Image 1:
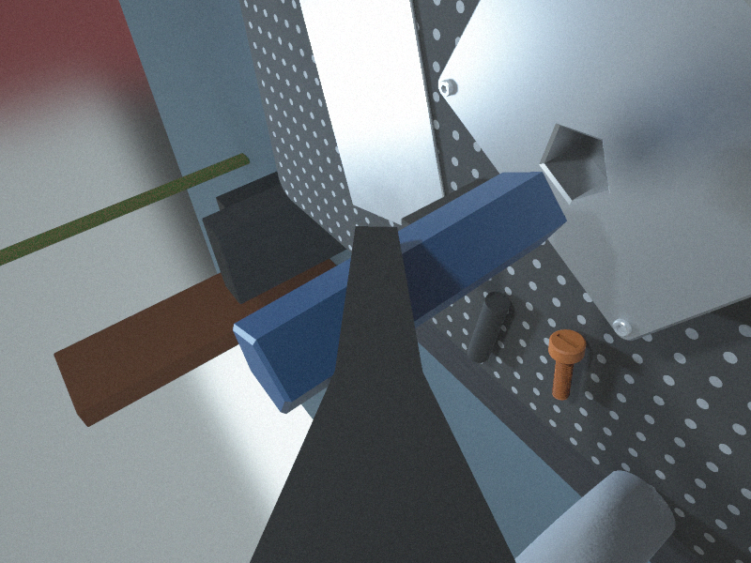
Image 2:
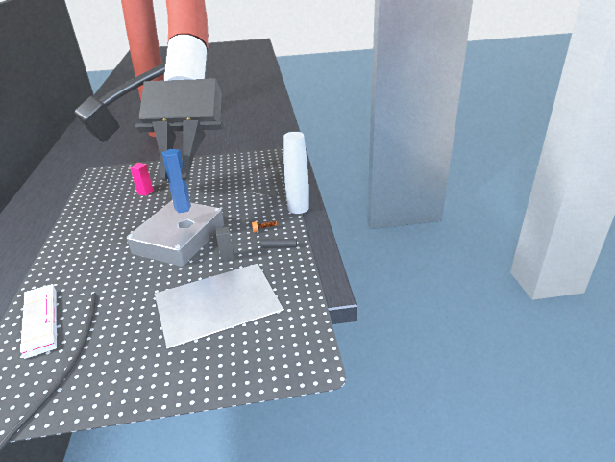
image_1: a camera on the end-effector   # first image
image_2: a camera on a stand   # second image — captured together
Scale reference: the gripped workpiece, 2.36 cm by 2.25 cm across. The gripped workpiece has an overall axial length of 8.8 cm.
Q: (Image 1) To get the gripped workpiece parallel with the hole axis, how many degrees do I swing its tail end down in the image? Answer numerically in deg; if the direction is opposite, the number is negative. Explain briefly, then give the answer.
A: Leading end at (532, 204)
50 mm back along its center line: (394, 289)
If it were straight, that would be at (391, 285)
The difference has a component of 5.3 px down in the image
At about 4.08 px/mm, that's 5.3 / 4.08 = 1.3 mm
Its tail end leans asin(1.3 / 50) = 1° that way, so its leading end points up in the image
So: -1

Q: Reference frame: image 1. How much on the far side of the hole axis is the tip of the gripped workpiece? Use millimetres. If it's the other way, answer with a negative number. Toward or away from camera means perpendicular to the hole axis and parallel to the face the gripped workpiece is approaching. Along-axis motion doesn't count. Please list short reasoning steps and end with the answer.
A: Image 1: leading end at (532, 204), hole at (574, 165)
Image 2: leading end at (183, 209), hole at (185, 223)
Let g be the gap along the axis, d the offset away from image 1's camera, and s the offset downward in image 1
s ≈ 3.8 mm
In image 1 it looks 14.3 mm out along the axis: 0.7 g + 0.71 d - 0.01 s = 14.3
In image 2 it looks 20.8 mm out along the axis: 0.85 g - 0.41 d + 0.32 s = 20.8
Solving: g = 22.2 mm, d = -1.7 mm
So: -1.7

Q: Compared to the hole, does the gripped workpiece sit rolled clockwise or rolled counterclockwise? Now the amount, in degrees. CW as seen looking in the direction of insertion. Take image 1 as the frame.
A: Counterclockwise, 21 degrees

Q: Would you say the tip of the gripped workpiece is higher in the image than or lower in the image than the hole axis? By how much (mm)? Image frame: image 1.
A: Lower, 3.8 mm
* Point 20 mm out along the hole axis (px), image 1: (527, 191)
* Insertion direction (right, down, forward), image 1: [0.80, -0.45, 0.39]
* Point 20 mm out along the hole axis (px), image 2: (182, 212)
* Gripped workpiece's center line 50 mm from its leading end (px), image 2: (176, 177)
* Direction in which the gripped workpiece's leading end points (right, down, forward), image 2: [0.04, 0.84, 0.54]
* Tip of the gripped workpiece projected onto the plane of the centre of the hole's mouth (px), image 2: (186, 222)
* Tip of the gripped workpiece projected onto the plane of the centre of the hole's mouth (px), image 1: (584, 174)
